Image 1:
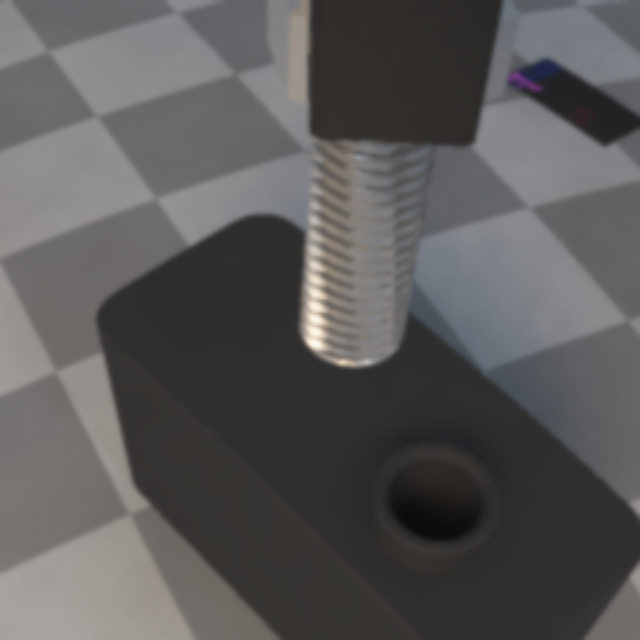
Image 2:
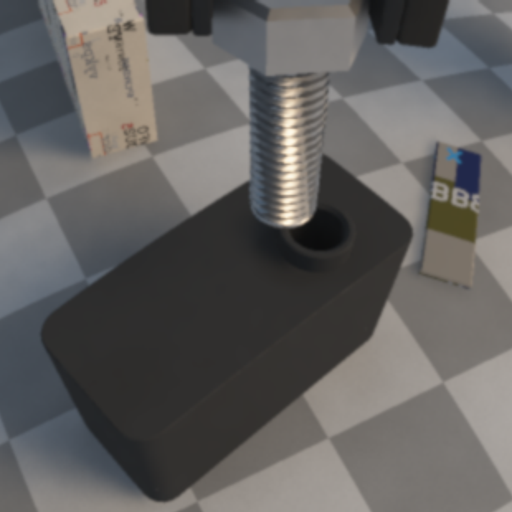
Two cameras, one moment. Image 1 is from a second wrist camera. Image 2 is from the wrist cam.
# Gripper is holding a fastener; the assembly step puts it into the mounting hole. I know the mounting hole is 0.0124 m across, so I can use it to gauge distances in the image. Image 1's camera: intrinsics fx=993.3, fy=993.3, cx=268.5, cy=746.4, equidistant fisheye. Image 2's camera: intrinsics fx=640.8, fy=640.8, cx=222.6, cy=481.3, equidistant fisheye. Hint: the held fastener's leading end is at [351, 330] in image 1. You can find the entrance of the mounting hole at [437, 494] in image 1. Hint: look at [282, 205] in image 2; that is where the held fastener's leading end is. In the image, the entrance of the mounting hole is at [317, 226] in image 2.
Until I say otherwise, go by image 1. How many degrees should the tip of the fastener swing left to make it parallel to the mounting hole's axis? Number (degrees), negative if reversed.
0
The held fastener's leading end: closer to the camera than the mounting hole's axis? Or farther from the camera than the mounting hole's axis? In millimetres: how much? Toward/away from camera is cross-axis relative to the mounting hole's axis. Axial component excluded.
Farther, 6.8 mm
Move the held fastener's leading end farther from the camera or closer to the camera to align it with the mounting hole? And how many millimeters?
Closer, 6.8 mm
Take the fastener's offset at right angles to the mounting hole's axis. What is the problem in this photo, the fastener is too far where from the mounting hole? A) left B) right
A
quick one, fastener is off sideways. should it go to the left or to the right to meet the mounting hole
to the right
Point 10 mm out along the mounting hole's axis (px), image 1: [449, 451]
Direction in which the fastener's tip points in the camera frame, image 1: [-0.01, 0.33, 0.95]
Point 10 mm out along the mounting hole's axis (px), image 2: [323, 196]
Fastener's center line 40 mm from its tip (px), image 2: [292, 15]
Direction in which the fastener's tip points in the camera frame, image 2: [0.04, 0.30, 0.95]
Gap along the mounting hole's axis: 20.4 mm
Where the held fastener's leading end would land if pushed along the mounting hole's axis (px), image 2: [275, 269]
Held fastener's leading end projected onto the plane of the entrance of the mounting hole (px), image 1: [340, 430]
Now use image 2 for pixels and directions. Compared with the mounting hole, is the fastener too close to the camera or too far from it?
Too close
